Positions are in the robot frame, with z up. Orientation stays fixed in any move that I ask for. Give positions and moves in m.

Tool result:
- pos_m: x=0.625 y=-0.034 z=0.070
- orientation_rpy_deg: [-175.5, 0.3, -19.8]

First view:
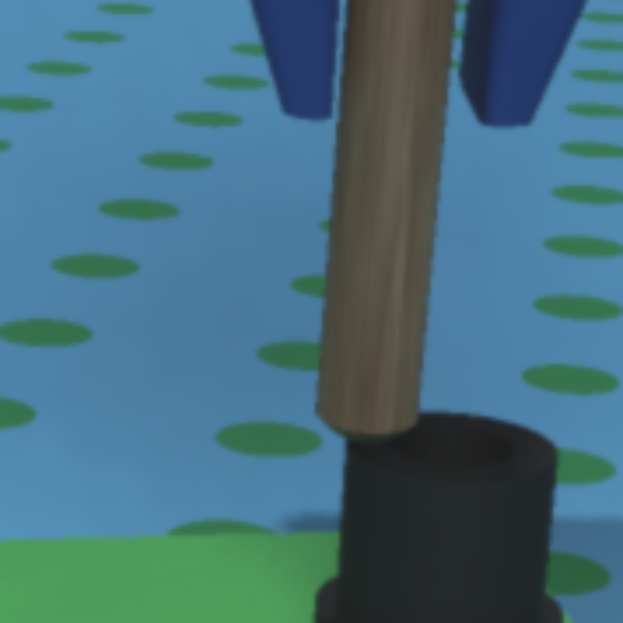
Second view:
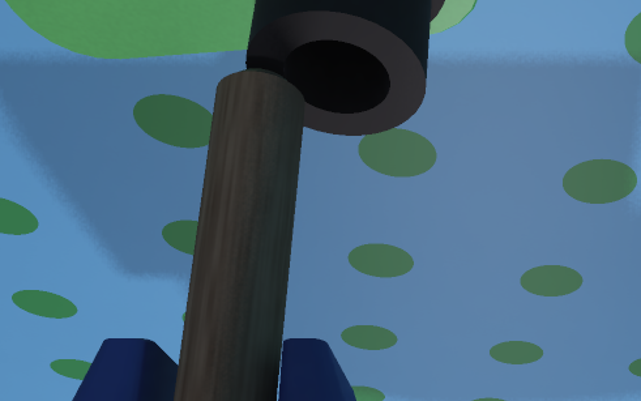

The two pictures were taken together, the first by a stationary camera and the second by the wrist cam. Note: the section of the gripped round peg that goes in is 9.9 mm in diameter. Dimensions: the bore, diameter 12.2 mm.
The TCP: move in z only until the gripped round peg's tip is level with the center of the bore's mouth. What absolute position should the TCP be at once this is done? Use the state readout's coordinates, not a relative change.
x=0.625 y=-0.034 z=0.069
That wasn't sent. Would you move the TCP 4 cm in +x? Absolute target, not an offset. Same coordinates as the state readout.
x=0.665 y=-0.034 z=0.070
